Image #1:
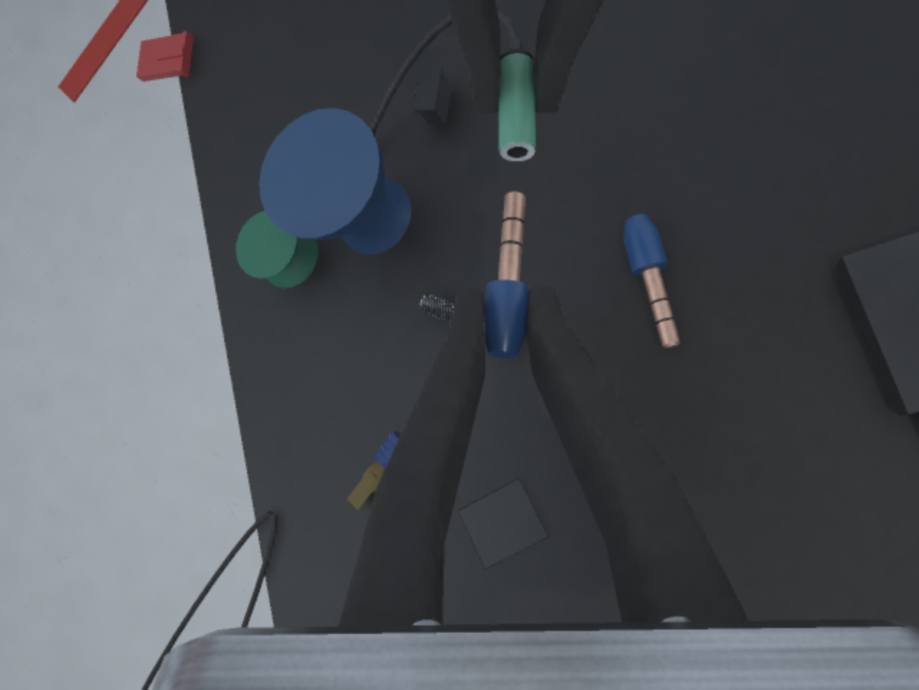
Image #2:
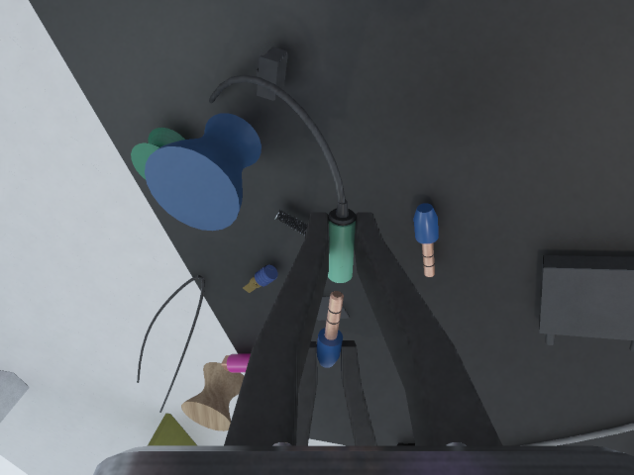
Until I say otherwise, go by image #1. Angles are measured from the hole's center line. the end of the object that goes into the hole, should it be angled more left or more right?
left
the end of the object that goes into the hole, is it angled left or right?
right
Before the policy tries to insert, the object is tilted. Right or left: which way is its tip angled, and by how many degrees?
Right, 5 degrees
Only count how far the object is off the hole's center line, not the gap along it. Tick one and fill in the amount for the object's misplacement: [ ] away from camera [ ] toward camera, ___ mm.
Away from camera, 1 mm
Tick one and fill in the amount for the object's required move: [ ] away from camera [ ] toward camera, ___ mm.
Toward camera, 1 mm
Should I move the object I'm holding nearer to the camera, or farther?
I should move it nearer.
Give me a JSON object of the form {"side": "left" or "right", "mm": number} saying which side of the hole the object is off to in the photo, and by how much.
{"side": "left", "mm": 1}
